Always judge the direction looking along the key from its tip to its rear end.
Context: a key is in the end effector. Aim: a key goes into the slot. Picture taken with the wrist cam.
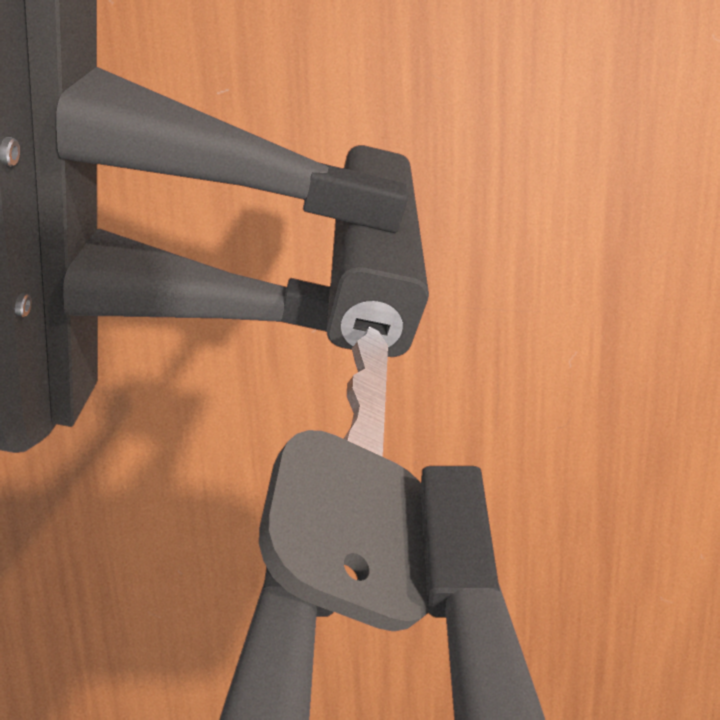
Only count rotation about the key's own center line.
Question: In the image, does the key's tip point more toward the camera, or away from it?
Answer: away
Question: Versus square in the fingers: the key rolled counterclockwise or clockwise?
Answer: counterclockwise
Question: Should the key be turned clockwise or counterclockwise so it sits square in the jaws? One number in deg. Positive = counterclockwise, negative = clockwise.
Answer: -32
